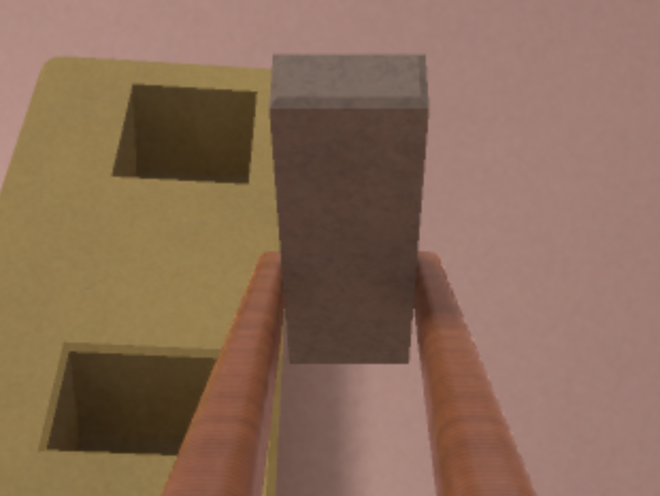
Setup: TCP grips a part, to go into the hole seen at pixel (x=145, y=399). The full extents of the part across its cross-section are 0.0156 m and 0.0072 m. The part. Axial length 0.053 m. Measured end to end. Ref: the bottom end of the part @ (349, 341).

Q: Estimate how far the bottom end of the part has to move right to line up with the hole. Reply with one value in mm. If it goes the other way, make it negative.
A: -26.4

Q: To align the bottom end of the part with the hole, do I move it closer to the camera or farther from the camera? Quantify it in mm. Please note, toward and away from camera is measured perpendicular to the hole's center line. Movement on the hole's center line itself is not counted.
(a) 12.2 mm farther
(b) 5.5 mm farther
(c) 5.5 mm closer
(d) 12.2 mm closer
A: c

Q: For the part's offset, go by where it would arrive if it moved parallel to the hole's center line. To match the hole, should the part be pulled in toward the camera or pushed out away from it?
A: Pulled in

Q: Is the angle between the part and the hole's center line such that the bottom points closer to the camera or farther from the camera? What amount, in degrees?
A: farther, 6 deg

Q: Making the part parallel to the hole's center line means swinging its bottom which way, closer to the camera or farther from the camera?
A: closer

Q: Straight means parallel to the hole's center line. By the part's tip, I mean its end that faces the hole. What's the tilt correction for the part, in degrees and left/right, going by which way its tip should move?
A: 5° left
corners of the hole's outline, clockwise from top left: (68, 347), (236, 355), (227, 454), (45, 446)
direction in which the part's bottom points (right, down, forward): [0.00, 0.72, 0.69]
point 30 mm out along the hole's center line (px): (137, 250)
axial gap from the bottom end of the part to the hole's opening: 5.8 mm
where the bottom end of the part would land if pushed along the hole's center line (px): (345, 366)
